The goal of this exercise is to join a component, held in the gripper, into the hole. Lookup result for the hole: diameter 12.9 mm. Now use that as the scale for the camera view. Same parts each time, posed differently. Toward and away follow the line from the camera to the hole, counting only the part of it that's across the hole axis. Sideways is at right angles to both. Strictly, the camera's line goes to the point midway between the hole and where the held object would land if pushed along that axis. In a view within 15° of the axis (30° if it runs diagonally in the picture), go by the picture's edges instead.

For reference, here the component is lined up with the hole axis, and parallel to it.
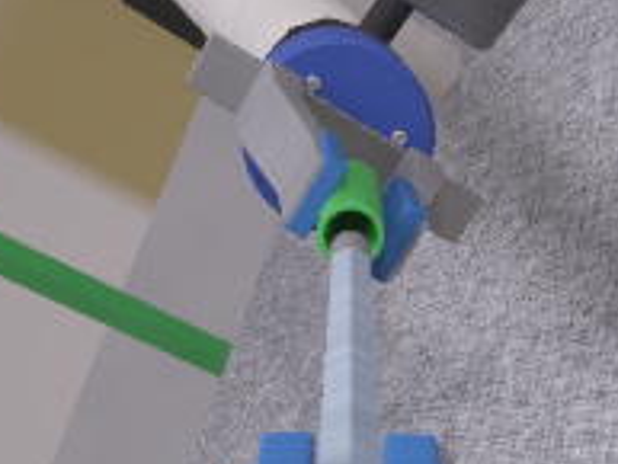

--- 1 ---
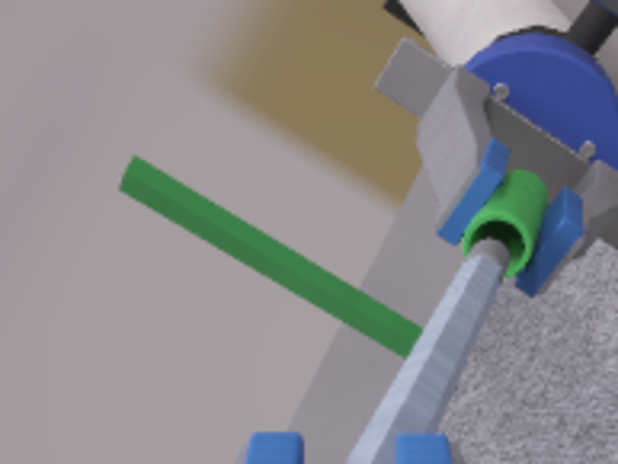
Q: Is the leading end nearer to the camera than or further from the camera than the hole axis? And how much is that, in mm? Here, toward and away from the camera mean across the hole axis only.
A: 0.1 mm nearer
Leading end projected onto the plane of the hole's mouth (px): (495, 245)

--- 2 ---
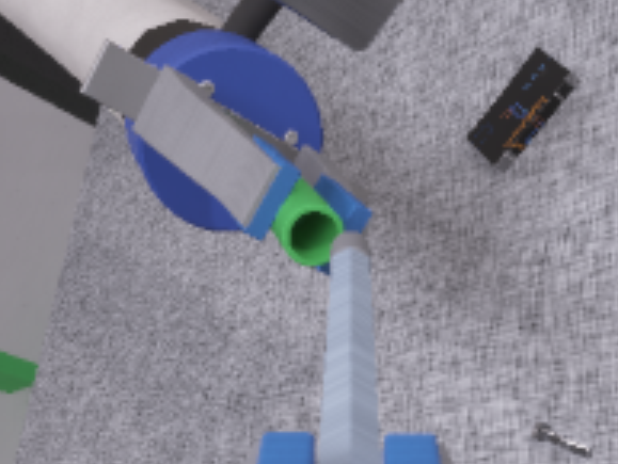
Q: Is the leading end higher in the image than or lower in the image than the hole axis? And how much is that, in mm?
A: 4.5 mm higher
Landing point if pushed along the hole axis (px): (322, 218)

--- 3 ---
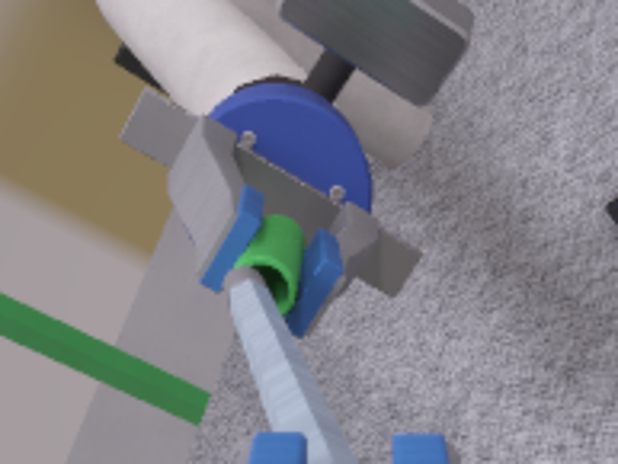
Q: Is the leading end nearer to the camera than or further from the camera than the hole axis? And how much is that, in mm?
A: 1.6 mm nearer
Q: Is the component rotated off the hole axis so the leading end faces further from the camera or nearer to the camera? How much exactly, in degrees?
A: 5° further
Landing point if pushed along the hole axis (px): (245, 277)

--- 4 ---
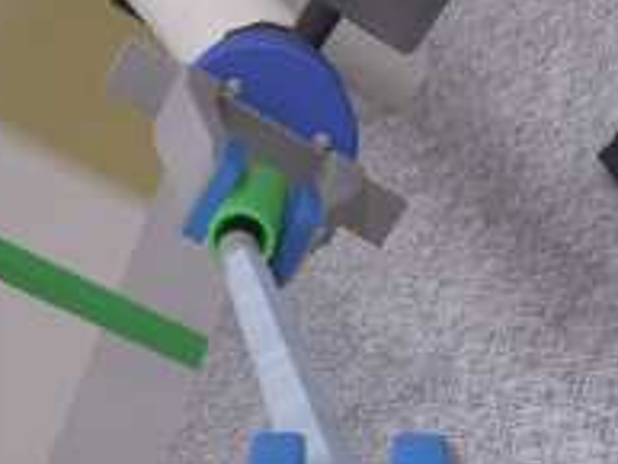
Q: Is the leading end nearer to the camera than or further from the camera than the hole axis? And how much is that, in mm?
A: 2.2 mm nearer
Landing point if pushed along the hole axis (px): (244, 232)

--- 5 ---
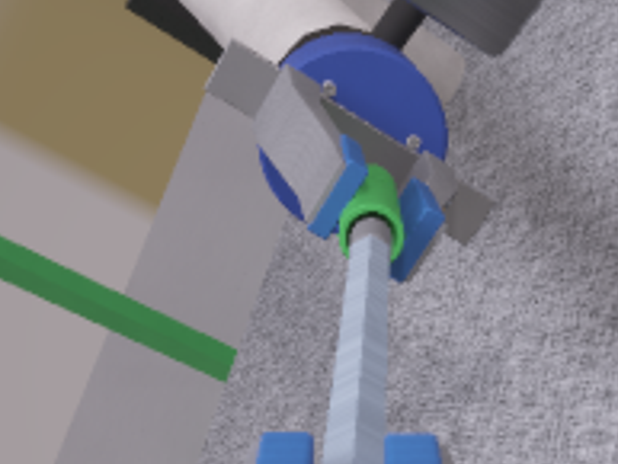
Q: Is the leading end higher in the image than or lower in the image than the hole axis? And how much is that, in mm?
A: 5.1 mm higher
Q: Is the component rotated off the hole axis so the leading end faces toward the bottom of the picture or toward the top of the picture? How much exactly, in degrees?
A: 2° up
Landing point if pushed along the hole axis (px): (370, 216)

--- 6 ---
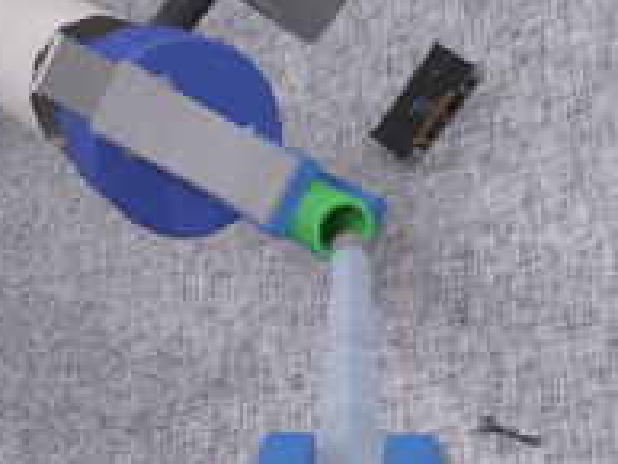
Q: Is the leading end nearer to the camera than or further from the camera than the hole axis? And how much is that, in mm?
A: 3.2 mm nearer
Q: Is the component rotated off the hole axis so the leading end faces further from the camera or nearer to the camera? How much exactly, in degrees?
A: 22° further
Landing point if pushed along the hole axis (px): (327, 235)

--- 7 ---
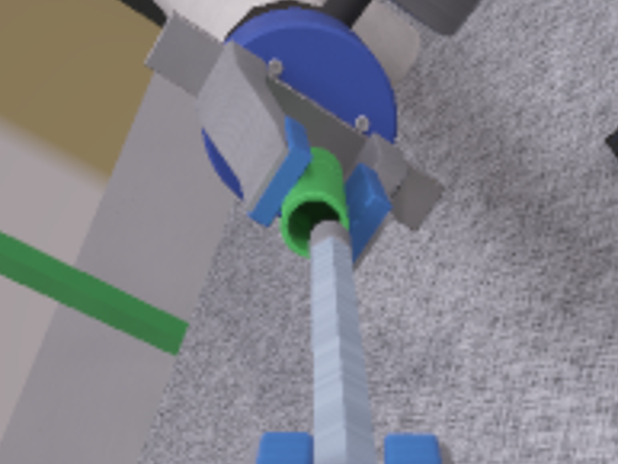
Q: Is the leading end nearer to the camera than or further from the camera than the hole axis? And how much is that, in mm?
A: 0.0 mm
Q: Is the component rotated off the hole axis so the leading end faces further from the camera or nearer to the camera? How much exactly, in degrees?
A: 0°
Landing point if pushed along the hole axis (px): (329, 225)
